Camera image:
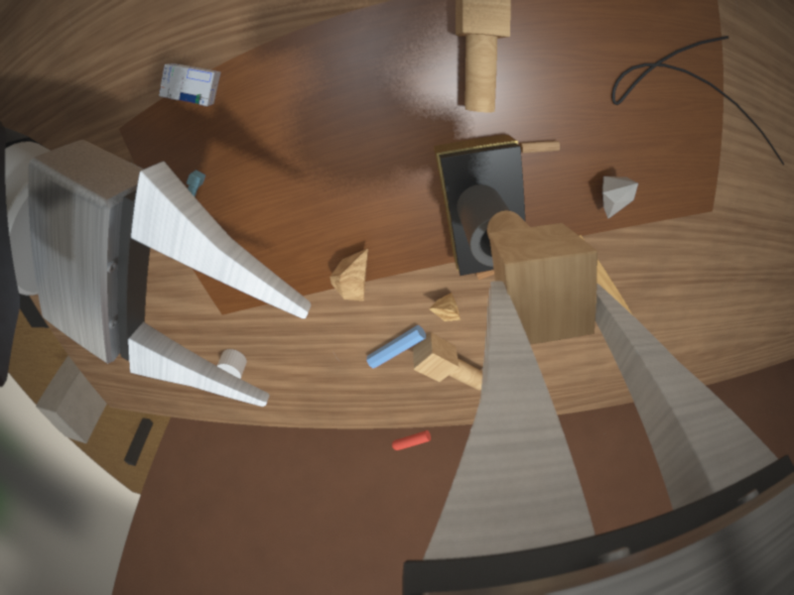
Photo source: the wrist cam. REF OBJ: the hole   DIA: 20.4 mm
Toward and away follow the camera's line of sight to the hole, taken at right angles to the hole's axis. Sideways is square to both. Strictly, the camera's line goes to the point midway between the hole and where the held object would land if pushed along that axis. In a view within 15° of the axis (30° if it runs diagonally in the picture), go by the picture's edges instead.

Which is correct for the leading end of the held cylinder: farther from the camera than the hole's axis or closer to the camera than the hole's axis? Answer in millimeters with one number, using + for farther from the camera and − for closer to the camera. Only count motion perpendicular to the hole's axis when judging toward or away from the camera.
-11.1

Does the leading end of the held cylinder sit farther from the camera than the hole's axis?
no

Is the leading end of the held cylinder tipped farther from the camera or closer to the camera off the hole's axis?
farther
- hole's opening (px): (498, 243)
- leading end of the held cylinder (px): (506, 229)
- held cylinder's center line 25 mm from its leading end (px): (515, 243)
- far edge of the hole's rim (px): (504, 256)
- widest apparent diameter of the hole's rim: 36 px
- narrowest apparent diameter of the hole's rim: 30 px
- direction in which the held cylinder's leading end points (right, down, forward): [0.11, -0.43, 0.90]
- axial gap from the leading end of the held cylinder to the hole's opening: 9.3 mm
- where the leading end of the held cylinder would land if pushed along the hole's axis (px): (501, 221)
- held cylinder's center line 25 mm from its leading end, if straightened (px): (519, 254)
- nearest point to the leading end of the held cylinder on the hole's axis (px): (502, 251)
